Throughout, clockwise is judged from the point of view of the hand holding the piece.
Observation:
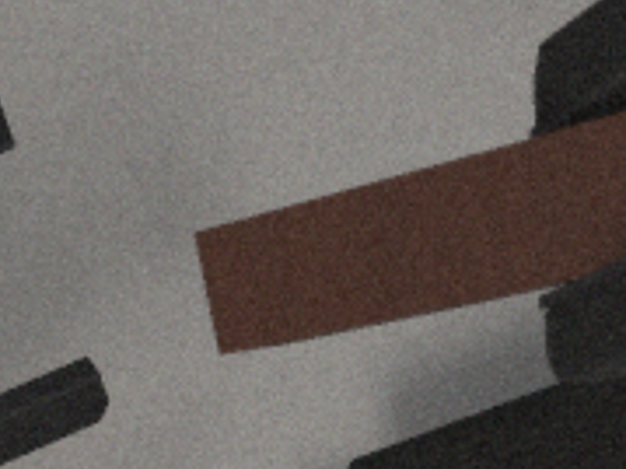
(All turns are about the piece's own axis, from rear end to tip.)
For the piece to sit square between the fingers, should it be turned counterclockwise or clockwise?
clockwise
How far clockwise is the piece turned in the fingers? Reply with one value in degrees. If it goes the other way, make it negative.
-14
